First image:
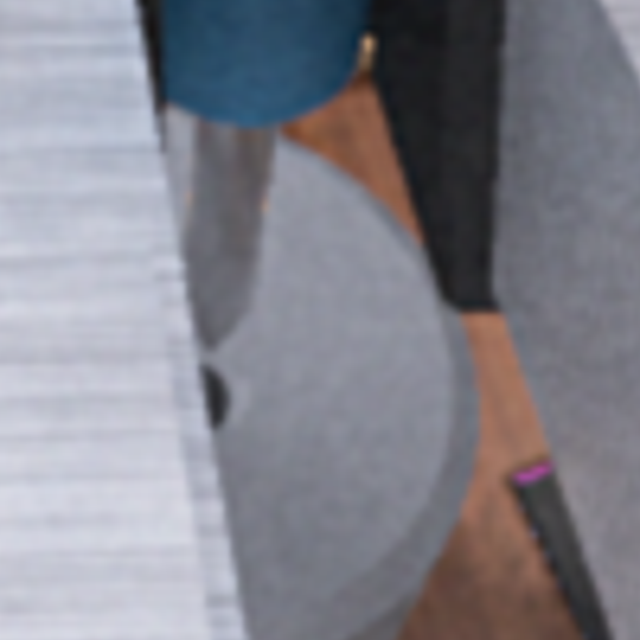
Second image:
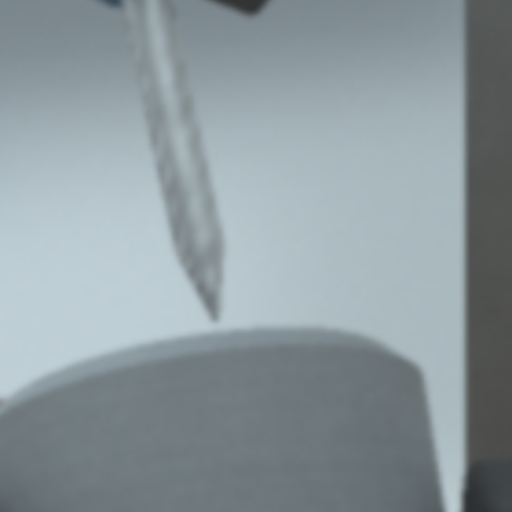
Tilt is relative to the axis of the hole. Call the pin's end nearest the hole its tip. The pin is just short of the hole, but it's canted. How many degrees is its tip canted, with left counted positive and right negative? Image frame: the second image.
-4°
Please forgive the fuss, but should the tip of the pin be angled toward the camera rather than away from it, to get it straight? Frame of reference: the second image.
Yes
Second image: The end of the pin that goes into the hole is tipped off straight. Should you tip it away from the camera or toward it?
toward
